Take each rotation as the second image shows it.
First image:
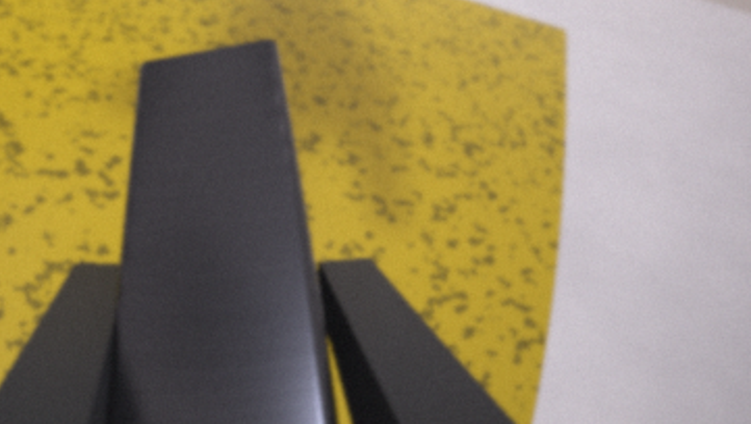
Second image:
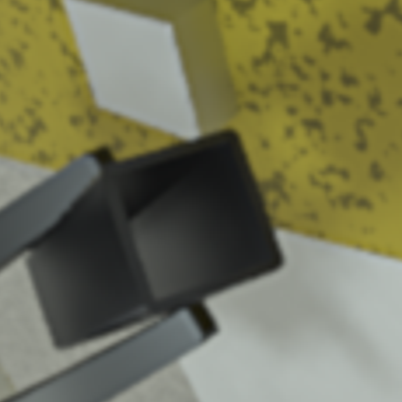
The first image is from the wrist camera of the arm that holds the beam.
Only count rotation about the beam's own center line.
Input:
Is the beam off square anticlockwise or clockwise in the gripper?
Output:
Clockwise
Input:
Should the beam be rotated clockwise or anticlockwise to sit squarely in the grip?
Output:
Anticlockwise
